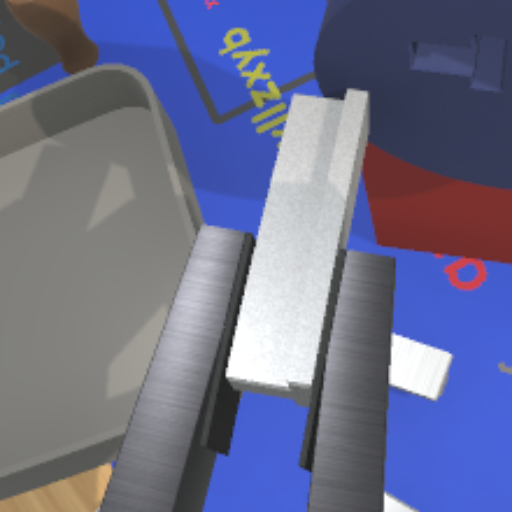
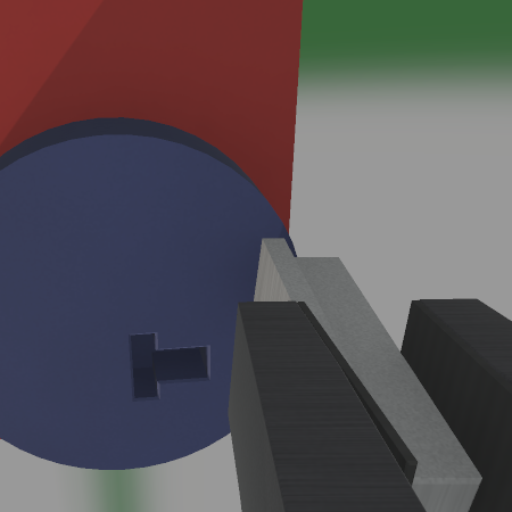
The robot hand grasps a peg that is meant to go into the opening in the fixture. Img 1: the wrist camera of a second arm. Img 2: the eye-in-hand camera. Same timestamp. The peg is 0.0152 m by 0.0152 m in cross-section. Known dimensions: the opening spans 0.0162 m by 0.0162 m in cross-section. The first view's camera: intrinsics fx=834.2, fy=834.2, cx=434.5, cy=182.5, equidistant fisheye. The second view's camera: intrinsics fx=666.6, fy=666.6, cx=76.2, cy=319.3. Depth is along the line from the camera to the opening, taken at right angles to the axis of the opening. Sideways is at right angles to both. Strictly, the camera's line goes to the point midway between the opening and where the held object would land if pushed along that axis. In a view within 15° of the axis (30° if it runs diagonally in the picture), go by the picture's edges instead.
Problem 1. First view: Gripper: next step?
Tilt the peg's tail end 4.5° away from the viewer, pivoting on its tip. Roll it 4.0° anticlockwise, as seen from its tail end. Move the peg 21.4 mm to the right and 24.5 mm toward the viewer. Then guide it straight in.

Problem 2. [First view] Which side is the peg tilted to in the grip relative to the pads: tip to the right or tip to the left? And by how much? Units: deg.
Left, 1.3°
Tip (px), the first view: [331, 106]
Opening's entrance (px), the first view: [457, 61]
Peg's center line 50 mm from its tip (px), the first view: [281, 340]
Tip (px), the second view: [295, 271]
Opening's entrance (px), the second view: [170, 366]
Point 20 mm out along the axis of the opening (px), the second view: [182, 422]
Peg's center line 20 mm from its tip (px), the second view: [323, 326]
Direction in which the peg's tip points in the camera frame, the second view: [0.03, -0.54, 0.84]
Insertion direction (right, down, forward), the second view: [0.01, -0.47, 0.88]
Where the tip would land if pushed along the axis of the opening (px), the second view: [294, 269]
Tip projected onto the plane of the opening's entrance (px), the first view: [332, 102]

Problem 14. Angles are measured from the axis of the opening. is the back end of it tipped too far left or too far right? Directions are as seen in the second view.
left
